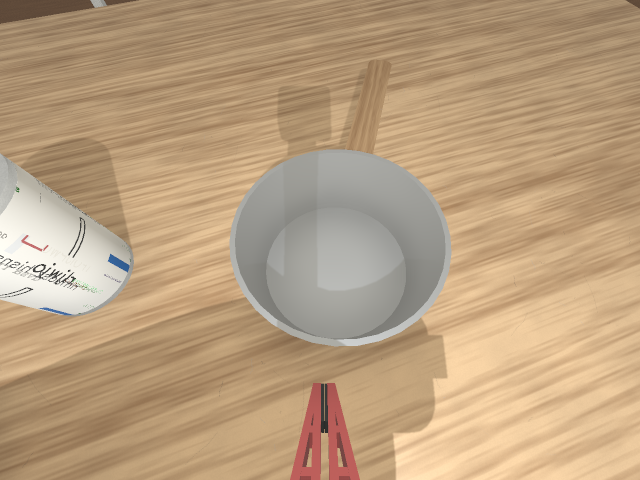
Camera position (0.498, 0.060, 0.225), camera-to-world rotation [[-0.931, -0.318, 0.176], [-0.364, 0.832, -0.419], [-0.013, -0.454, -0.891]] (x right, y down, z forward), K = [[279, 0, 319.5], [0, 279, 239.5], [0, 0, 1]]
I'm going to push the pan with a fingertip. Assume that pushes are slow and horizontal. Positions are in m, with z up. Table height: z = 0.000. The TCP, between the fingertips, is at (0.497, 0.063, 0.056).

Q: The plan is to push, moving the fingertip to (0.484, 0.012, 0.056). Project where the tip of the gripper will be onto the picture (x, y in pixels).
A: (375, 307)

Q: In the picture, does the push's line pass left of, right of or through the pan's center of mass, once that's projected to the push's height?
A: Right of it

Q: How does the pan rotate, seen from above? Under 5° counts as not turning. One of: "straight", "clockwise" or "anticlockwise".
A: anticlockwise
